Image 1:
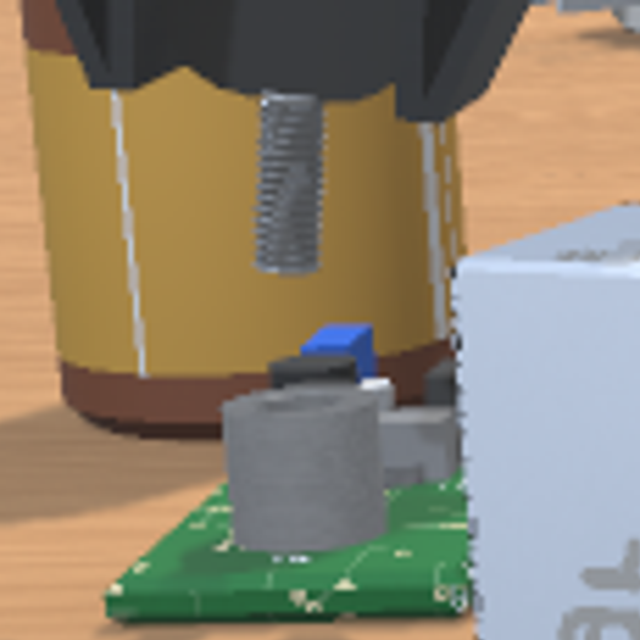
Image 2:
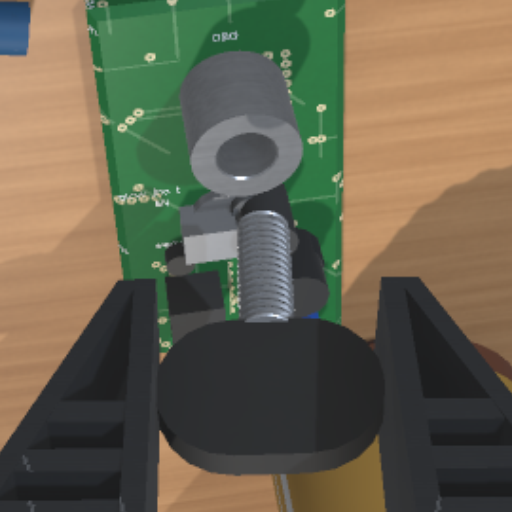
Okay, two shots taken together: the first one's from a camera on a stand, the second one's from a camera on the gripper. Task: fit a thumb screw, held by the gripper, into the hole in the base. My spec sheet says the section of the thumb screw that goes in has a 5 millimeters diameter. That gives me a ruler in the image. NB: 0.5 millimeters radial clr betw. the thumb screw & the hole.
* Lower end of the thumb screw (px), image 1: (286, 267)
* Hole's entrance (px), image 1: (299, 401)
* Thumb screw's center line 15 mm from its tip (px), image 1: (294, 51)
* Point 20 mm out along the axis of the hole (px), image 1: (273, 116)
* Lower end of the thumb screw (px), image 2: (262, 226)
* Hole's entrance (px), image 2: (247, 156)
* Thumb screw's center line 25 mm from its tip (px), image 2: (272, 463)
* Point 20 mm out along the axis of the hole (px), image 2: (282, 317)
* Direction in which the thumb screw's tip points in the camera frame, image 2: [0.00, -0.60, 0.80]
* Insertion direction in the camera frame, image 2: [-0.14, -0.60, 0.79]
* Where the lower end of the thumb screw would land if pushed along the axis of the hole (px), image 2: (246, 155)
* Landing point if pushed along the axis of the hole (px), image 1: (298, 402)
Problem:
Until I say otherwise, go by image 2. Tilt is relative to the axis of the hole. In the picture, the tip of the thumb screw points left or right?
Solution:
right
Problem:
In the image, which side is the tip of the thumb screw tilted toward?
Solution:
Right
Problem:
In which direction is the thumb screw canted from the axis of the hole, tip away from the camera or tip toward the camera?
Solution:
Away
